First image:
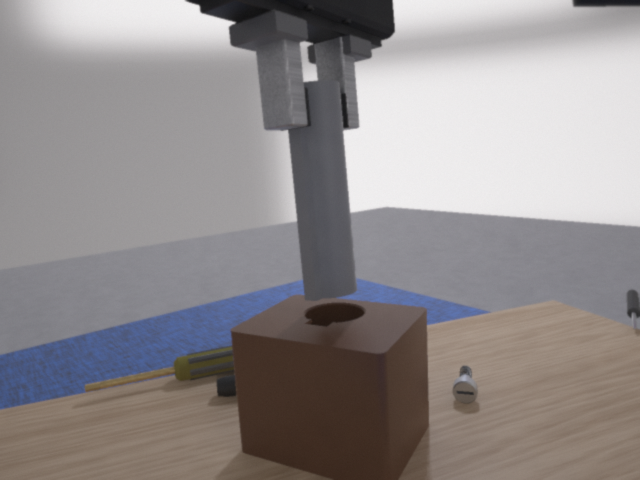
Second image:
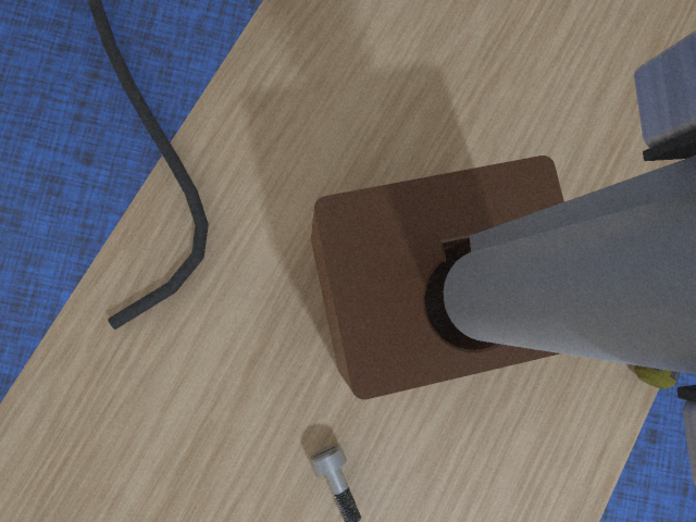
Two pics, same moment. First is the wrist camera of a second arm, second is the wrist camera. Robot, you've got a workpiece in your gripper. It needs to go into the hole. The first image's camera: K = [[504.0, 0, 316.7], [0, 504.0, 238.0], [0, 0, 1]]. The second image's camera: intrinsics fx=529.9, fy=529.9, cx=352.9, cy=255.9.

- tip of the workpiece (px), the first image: [331, 291]
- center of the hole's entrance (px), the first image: [334, 312]
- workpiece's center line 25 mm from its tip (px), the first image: [326, 248]
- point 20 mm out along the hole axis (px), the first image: [332, 278]
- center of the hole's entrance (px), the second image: [473, 300]
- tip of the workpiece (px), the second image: [487, 295]
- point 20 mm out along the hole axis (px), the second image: [494, 298]
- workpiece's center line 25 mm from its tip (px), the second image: [524, 293]
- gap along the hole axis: 12 mm
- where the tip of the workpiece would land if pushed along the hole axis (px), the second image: [475, 296]
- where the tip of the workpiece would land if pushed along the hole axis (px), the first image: [332, 312]
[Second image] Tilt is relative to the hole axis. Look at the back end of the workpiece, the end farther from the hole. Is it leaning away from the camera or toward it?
Away
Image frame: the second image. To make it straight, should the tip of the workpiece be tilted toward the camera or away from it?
The tip should be tilted 3° away from the camera.
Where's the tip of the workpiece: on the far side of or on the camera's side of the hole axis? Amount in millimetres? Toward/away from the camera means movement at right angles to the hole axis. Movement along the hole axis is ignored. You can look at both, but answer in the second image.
1 mm to the far side
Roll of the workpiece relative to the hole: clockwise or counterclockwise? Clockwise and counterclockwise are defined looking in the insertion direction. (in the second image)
clockwise
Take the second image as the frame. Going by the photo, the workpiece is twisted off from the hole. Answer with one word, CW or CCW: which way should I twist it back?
CCW
